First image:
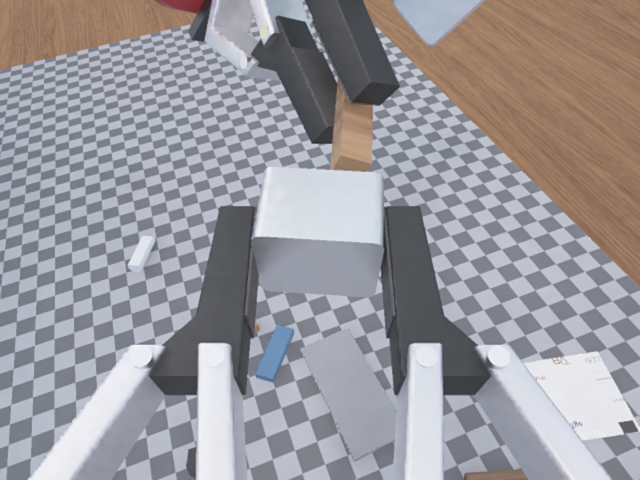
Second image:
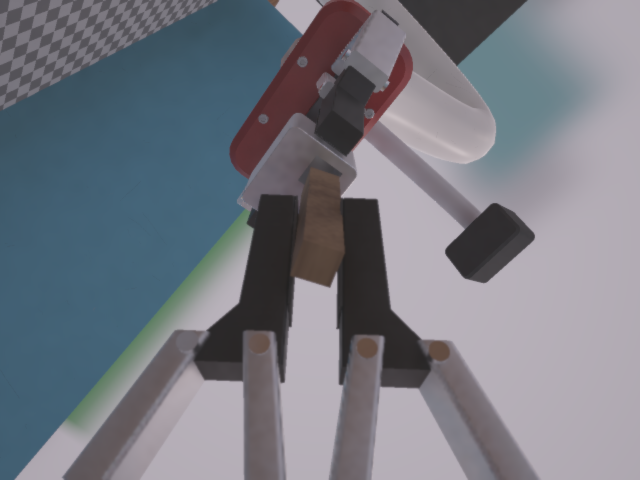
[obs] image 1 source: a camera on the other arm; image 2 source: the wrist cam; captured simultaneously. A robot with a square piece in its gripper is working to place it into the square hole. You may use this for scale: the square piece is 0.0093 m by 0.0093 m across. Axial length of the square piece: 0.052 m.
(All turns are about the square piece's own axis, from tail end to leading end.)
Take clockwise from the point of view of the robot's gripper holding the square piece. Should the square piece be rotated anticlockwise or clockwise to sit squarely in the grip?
anticlockwise
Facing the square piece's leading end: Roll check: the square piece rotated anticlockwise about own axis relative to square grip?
yes
